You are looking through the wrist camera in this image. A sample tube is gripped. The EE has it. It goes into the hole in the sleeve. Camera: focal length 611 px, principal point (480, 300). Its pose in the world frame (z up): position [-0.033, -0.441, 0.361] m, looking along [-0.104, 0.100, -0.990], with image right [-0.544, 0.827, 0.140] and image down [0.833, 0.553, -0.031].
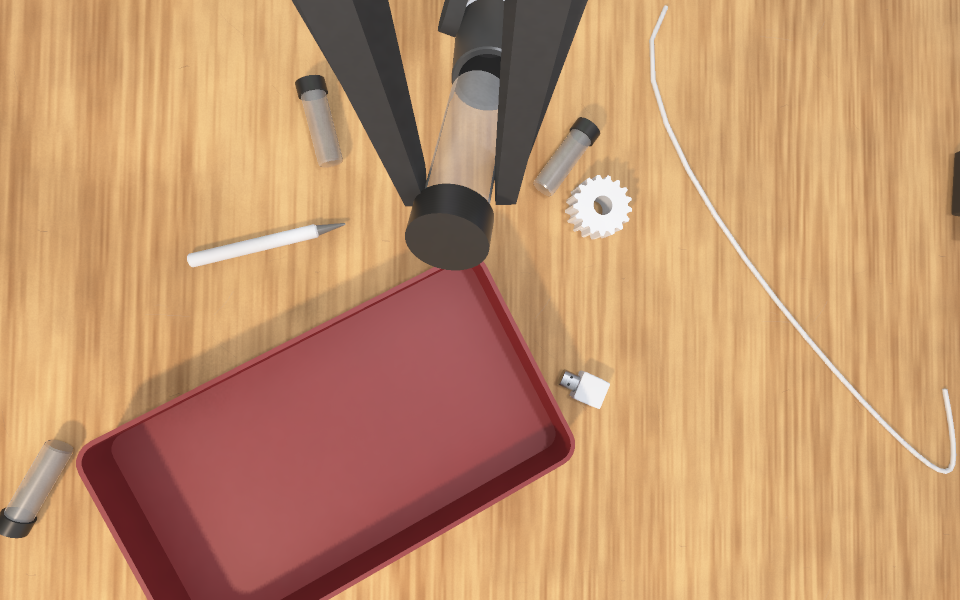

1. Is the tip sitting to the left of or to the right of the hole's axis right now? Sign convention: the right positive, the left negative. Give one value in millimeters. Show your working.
Tip at (480, 93), hole at (487, 81)
Gap along the axis ≈ 3.8 mm
Pushed straight in, it lands at (480, 84)
Its miss has a component of 7.0 px to the left
Scale that way ≈ 4.08 px/mm
Offset = 7.0 / 4.08 = 1.7 mm
Final answer: -1.7
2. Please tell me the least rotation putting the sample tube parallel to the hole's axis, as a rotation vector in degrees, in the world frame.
[-2, -3, 5]
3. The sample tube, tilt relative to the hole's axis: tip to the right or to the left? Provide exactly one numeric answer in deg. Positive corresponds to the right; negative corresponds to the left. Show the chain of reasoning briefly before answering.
Tip at (480, 93)
30 mm back along its center line: (461, 179)
If it were straight, that would be at (475, 179)
The difference has a component of 14.4 px to the left
At about 4.68 px/mm, that's 14.4 / 4.68 = 3.1 mm
Its back end leans asin(3.1 / 30) = 6° that way, so its tip points to the right
Final answer: 6
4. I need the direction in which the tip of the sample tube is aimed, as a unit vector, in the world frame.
[-0.80, -0.28, -0.53]
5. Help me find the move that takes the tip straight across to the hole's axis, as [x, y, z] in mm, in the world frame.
[-1.3, 1.1, 1.1]
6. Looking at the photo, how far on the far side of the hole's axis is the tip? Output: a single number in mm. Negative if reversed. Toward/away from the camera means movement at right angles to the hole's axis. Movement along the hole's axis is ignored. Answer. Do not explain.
1.0
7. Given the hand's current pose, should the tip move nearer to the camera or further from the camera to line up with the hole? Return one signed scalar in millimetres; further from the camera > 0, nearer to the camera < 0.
-1.0
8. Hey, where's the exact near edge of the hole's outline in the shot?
(489, 53)
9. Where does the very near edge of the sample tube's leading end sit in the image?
(481, 70)
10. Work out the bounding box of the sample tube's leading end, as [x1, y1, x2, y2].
[454, 70, 505, 115]
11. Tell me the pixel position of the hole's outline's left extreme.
(458, 79)
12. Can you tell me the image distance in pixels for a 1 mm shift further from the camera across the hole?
3.6
